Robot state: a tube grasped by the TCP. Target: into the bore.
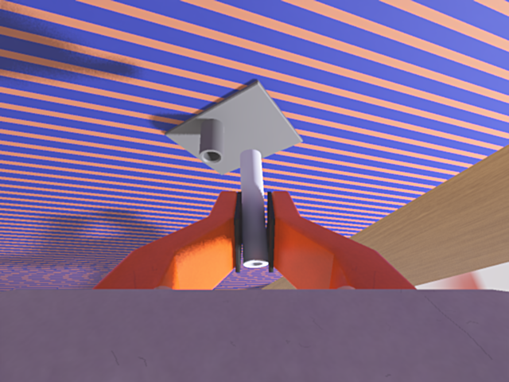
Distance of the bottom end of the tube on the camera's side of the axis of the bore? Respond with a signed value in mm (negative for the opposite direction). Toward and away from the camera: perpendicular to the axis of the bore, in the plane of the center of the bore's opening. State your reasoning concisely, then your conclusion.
Tip at [250, 155], bore at [211, 157]
Gap along the axis ≈ 27.7 mm
Pushed straight in, it lands at [248, 115]
Its miss has a component of 42.1 px toward the camera
Scale that way ≈ 1.09 px/mm
Offset = 42.1 / 1.09 = 38.6 mm
So: 38.6

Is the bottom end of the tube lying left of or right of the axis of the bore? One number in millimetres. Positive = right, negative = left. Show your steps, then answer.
Tip at [250, 155], bore at [211, 157]
Gap along the axis ≈ 27.7 mm
Pushed straight in, it lands at [248, 115]
Its miss has a component of 36.4 px right
Scale that way ≈ 1.65 px/mm
Offset = 36.4 / 1.65 = 22.1 mm
So: 22.1
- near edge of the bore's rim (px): [211, 152]
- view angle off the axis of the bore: 53°
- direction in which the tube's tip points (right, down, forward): [-0.05, -0.87, 0.50]
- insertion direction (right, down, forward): [-0.05, -0.87, 0.50]
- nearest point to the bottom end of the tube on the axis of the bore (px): [210, 193]
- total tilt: 0°
